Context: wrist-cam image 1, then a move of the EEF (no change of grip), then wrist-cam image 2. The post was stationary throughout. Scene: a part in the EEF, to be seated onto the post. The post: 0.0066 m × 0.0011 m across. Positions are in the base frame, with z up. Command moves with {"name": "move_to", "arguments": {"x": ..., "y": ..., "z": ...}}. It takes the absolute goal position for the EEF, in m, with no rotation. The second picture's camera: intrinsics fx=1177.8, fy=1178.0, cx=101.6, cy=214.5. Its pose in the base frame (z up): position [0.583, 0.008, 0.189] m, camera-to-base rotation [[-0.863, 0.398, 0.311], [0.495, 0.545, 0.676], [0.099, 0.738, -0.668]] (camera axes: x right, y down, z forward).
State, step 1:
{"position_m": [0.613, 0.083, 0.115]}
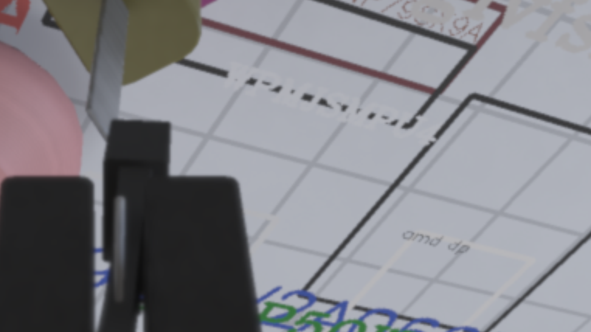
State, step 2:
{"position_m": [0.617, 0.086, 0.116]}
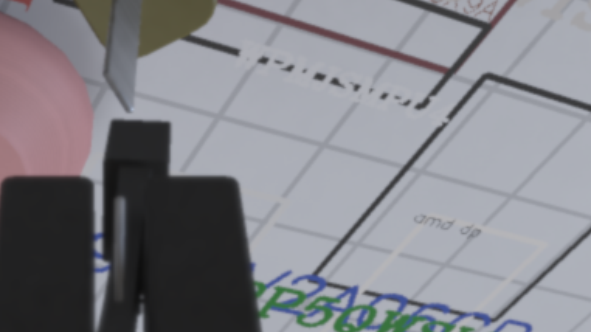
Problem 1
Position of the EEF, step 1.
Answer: [0.613, 0.083, 0.115]

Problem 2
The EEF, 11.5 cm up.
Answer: {"name": "move_to", "arguments": {"x": 0.617, "y": 0.086, "z": 0.231}}

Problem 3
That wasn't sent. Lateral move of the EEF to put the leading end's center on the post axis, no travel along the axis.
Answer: {"name": "move_to", "arguments": {"x": 0.620, "y": 0.085, "z": 0.116}}
